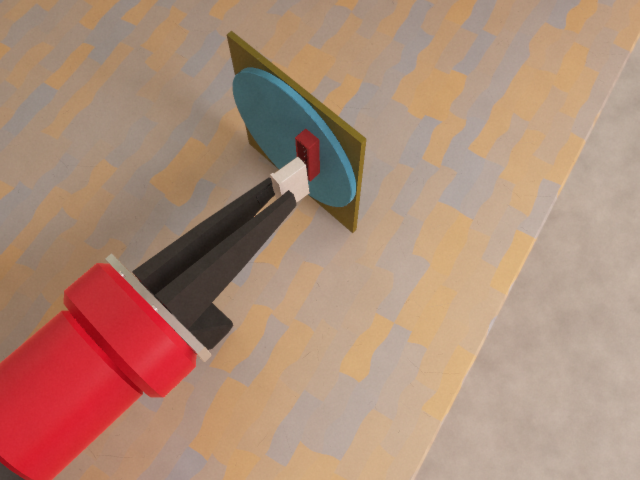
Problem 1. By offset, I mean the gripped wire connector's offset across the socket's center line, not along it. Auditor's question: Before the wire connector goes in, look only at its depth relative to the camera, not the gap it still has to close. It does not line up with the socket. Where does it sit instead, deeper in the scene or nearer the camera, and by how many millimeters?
Nearer the camera, 3.3 mm

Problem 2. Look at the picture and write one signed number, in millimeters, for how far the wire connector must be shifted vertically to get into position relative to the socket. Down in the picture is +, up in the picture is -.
-7.7 mm

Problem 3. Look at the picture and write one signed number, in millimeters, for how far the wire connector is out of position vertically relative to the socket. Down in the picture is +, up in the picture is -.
+7.7 mm

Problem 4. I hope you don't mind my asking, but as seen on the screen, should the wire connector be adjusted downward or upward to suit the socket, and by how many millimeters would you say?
Upward, 7.7 mm

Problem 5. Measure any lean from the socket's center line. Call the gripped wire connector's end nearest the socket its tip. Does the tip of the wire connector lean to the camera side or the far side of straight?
It leans to the camera side, by 4.7°.

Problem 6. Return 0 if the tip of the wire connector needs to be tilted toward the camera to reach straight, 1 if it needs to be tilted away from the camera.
1

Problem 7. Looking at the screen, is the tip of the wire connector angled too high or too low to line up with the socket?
Too low

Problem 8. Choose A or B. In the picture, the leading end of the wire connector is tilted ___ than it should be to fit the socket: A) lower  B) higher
A

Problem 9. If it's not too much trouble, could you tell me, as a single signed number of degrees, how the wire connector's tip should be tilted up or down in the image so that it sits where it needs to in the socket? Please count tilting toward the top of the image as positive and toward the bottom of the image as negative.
+5.7°
